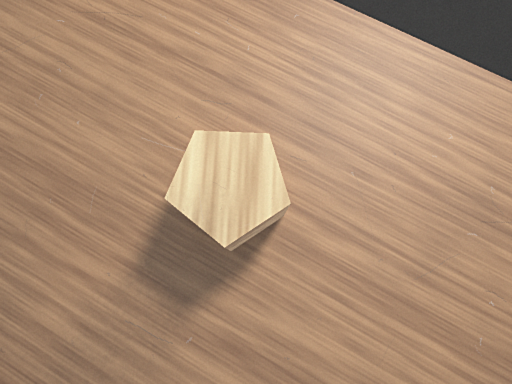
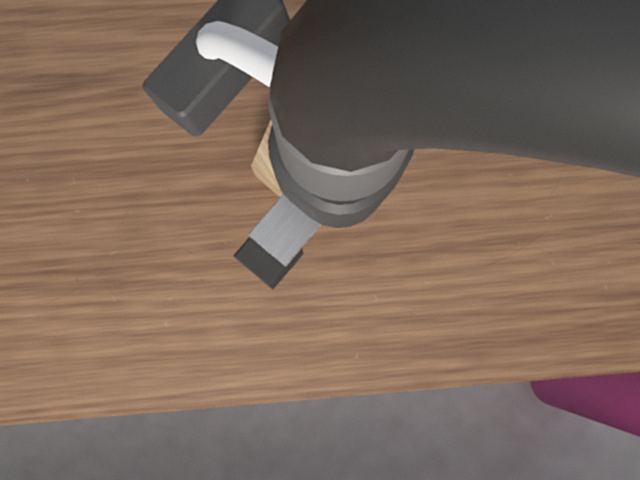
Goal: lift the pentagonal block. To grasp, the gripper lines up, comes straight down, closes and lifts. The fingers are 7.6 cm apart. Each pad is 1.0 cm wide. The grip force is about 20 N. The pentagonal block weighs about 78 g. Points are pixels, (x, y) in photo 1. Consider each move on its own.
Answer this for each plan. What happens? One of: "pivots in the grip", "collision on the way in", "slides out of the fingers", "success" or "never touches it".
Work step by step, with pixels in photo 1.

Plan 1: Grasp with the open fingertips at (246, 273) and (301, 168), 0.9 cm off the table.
Way in: clear.
The fingers overlap it by 3.5 cm from their tips.
They meet a corner or a slope.
That's too steep for friction to hold.
Answer: slides out of the fingers

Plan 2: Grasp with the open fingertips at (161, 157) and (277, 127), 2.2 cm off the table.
Way in: clear.
The fingers overlap it by 2.1 cm from their tips.
They meet a corner or a slope.
That's too steep for friction to hold.
Answer: slides out of the fingers
